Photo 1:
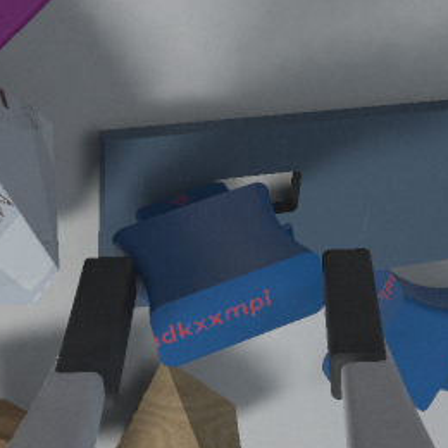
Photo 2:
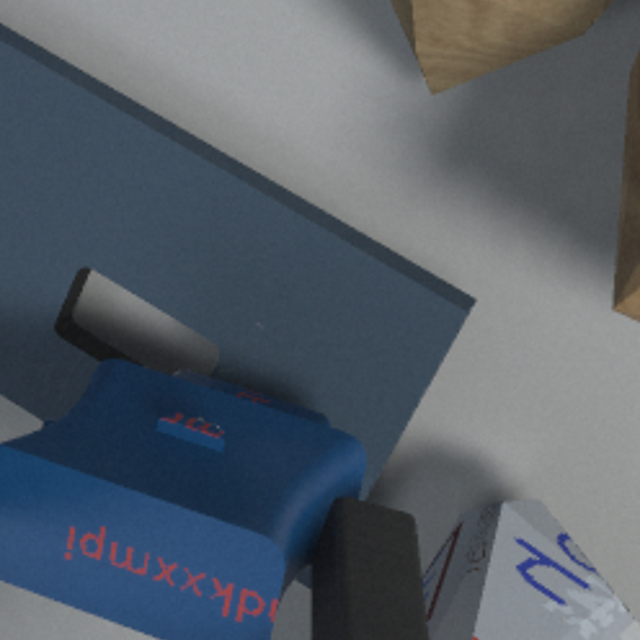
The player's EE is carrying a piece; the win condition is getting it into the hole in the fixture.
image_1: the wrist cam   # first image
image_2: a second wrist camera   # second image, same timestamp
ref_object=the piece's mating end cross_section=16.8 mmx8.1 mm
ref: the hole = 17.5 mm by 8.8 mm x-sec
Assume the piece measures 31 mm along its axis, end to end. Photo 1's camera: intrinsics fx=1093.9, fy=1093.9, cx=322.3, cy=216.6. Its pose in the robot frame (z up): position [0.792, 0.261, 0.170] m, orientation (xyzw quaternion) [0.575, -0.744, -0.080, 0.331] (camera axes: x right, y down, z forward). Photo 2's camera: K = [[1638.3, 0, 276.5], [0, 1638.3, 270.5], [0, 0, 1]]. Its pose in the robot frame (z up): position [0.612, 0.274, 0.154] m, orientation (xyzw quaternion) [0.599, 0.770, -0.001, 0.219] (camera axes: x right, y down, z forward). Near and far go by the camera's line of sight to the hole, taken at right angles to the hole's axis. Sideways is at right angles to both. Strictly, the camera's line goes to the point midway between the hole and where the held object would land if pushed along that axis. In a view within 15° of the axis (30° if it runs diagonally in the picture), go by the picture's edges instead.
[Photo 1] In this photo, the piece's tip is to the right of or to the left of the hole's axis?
left
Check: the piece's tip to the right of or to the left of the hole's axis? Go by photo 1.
left
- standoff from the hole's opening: 2.8 mm
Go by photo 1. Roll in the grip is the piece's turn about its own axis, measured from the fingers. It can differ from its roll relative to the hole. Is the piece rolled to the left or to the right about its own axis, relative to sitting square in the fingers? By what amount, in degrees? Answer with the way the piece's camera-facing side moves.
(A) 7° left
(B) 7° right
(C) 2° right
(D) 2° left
A
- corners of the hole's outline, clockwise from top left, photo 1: [212, 180], [302, 170], [297, 211], [210, 222]
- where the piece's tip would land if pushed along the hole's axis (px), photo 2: [258, 416]
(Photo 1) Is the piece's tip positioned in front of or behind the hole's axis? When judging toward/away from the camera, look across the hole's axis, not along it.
in front
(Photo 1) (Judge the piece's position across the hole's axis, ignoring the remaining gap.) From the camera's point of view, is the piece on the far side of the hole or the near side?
The near side
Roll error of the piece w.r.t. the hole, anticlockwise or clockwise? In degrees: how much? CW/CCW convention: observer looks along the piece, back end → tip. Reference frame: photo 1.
anticlockwise, 14°
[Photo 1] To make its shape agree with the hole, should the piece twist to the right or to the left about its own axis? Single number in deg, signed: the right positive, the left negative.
14
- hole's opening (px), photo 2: [135, 340]
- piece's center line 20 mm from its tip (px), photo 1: [219, 272]
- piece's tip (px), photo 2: [248, 426]
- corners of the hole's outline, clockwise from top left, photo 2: [81, 262], [223, 348], [190, 417], [50, 331]
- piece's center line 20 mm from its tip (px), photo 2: [169, 505]
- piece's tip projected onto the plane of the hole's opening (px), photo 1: [178, 204]
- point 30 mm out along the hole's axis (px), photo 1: [321, 284]
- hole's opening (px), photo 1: [256, 196]
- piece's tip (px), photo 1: [183, 212]
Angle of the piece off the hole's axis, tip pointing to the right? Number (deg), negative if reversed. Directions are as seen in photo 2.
0
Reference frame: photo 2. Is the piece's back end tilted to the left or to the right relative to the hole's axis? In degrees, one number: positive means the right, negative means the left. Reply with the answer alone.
0
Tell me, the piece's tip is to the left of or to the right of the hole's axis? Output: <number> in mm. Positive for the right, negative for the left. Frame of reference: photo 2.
13.5
